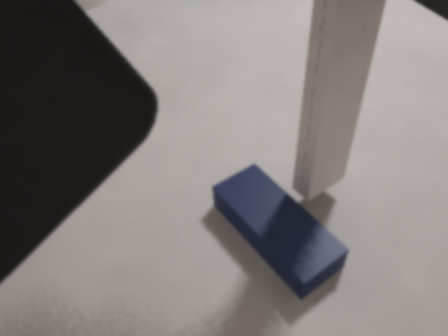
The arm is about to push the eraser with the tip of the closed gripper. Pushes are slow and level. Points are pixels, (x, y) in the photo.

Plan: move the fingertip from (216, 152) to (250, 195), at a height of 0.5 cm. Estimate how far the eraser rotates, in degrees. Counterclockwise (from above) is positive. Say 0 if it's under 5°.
0
